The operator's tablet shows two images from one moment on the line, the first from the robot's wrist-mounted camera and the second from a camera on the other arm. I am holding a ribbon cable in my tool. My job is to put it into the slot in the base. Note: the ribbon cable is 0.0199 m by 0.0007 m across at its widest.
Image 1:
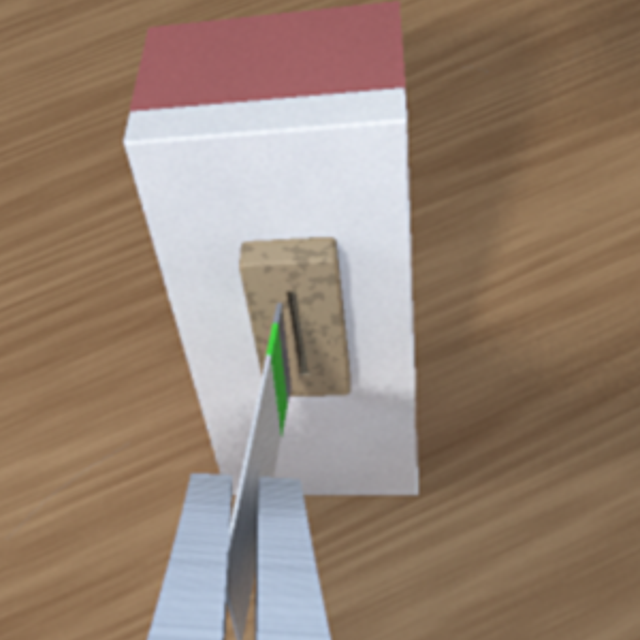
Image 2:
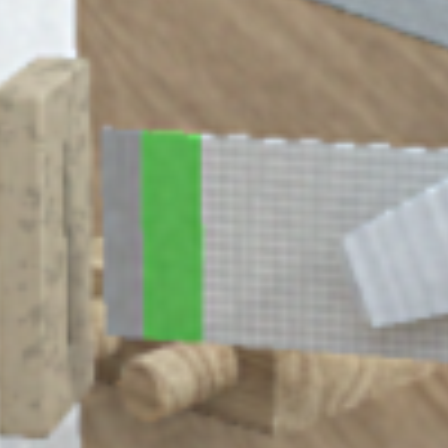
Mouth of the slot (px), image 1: (297,335)
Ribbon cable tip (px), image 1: (284,346)
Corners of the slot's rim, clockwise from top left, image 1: (286,292), (295,292), (308,374), (300,374)
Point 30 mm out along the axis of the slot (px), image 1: (291,501)
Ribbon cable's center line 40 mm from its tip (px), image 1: (237,582)
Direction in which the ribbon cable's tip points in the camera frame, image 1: [0.23, -0.72, 0.66]
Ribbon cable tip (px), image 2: (104,232)
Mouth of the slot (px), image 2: (69,246)
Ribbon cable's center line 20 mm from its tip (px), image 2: (305,246)
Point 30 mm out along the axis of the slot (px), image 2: (379,264)
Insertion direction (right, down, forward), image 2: [-0.99, -0.04, 0.11]
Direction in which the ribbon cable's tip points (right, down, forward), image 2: [-0.97, -0.04, 0.22]
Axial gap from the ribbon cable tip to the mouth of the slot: 0.004 m
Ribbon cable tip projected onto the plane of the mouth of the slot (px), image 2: (63,229)
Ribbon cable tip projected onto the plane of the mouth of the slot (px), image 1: (285,326)

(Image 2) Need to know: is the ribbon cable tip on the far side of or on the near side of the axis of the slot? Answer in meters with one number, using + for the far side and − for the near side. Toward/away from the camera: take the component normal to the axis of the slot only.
-0.002

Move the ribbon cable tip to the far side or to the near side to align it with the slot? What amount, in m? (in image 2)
Far side, 0.002 m

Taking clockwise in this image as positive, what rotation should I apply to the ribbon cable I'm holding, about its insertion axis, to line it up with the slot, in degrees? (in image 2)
-2°

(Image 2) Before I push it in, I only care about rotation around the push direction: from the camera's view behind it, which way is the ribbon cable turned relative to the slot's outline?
Clockwise

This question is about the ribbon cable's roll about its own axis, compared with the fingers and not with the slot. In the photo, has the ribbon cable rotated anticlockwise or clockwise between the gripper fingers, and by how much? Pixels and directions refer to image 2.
It has rotated 7° anticlockwise between the fingers.

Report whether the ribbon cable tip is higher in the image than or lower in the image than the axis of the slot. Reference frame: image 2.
Higher

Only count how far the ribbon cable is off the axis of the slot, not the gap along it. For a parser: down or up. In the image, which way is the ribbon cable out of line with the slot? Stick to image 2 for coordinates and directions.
up

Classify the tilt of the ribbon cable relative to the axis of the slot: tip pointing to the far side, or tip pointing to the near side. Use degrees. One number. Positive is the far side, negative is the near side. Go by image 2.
7

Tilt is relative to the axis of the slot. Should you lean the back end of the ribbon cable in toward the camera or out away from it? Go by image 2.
away
